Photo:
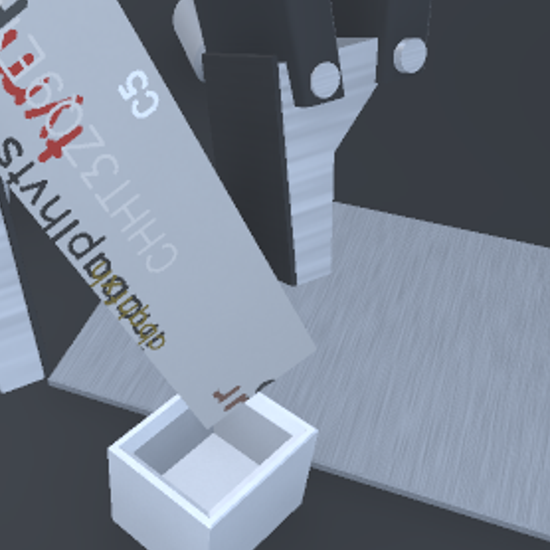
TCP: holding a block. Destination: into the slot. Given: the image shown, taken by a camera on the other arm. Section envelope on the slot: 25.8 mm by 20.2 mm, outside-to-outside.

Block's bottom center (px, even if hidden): (240, 364)
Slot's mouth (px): (213, 438)
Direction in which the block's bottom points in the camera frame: [0.50, 0.55, 0.67]
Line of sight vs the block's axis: 45°
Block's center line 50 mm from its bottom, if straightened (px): (270, 101)
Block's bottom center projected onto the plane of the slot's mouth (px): (232, 442)

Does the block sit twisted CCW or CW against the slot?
It sits twisted 22° CW.

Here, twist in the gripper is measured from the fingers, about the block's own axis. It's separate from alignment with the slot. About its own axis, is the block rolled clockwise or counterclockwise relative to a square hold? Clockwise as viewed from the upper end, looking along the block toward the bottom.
Clockwise

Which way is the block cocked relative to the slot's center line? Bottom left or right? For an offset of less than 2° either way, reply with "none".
Right

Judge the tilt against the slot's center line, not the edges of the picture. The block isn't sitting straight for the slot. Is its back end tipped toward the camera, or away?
Toward

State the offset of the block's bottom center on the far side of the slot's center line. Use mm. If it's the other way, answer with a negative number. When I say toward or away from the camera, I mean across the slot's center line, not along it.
-1
